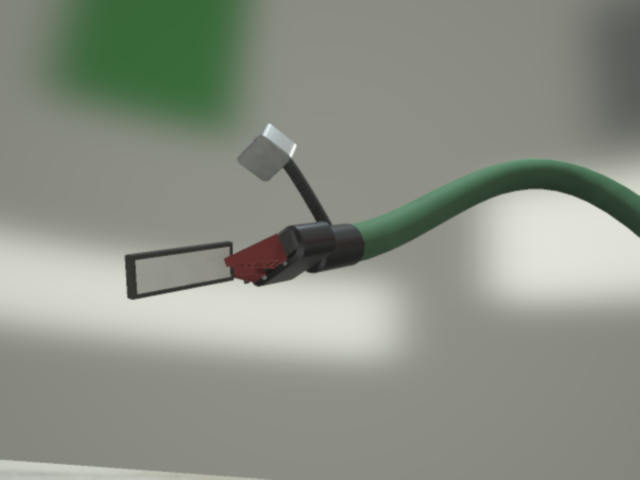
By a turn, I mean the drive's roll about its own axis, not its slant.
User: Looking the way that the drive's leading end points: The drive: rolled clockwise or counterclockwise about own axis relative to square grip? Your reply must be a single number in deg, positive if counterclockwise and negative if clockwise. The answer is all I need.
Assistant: 30

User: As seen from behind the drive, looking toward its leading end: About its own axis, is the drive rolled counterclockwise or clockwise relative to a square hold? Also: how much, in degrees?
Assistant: Counterclockwise, 30 deg

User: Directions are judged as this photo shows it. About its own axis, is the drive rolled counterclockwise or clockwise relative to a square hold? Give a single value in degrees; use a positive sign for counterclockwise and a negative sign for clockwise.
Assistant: -30
